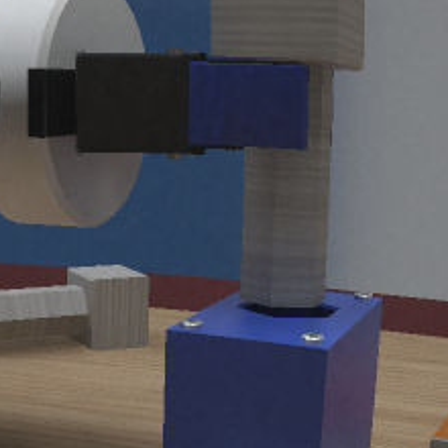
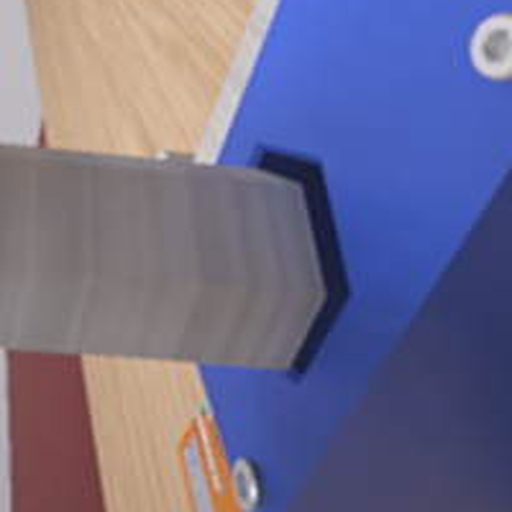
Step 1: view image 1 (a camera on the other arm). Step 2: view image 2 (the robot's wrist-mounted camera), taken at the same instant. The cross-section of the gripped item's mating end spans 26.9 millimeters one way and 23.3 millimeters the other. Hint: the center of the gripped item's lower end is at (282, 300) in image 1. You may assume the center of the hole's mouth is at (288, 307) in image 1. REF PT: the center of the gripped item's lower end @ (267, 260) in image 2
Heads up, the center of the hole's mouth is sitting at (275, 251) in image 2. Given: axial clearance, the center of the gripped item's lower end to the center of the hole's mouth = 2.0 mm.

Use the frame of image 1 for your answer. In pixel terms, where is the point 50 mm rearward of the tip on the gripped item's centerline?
(288, 137)
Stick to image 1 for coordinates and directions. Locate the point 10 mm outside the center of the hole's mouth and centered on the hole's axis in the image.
(290, 275)
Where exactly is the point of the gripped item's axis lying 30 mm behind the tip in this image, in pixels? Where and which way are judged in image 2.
(54, 241)
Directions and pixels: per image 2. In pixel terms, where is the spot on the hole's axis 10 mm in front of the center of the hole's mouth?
(207, 242)
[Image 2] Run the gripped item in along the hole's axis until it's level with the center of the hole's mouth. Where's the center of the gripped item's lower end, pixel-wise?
(281, 261)
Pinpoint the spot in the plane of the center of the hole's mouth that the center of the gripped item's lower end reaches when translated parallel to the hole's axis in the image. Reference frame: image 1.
(282, 306)
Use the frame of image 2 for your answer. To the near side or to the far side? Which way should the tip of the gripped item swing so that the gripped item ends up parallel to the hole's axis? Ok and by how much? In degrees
Far side, 1°
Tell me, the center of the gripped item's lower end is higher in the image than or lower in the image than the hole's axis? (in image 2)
Lower
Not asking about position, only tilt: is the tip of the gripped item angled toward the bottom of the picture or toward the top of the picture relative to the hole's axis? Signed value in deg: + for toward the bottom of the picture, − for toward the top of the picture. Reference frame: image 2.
-2
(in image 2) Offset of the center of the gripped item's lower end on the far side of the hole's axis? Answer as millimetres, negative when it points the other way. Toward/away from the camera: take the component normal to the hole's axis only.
-1.6
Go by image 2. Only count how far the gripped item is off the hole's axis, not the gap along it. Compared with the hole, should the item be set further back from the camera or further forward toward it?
Further back
